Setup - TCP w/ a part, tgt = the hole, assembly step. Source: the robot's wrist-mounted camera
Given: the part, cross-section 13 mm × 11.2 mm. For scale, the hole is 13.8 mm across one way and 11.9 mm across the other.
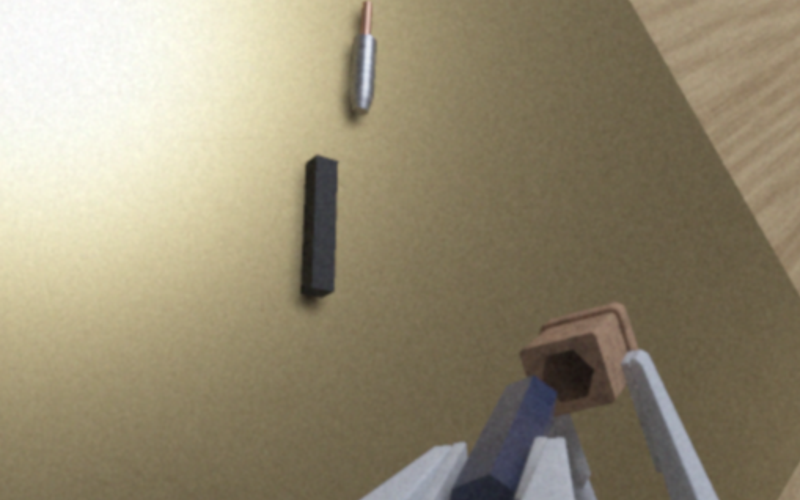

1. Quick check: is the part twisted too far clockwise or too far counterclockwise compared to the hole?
counterclockwise
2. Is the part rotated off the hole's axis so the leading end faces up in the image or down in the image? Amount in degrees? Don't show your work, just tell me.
Down, 3°
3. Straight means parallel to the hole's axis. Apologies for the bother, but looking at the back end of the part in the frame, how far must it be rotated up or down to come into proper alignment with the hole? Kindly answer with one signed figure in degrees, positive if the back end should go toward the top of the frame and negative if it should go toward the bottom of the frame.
-3°
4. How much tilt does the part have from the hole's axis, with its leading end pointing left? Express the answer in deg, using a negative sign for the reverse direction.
12
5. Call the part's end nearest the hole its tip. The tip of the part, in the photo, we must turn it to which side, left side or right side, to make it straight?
right
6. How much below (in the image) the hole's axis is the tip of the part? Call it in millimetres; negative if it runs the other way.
2
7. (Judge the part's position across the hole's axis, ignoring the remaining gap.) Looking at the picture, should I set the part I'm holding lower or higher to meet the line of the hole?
higher
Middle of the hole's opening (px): (567, 376)
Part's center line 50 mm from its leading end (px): (498, 479)
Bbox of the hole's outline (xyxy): [541, 350, 593, 402]
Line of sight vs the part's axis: 16°
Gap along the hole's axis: 13 mm
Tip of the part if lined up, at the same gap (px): (550, 393)
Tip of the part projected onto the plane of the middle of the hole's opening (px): (547, 385)
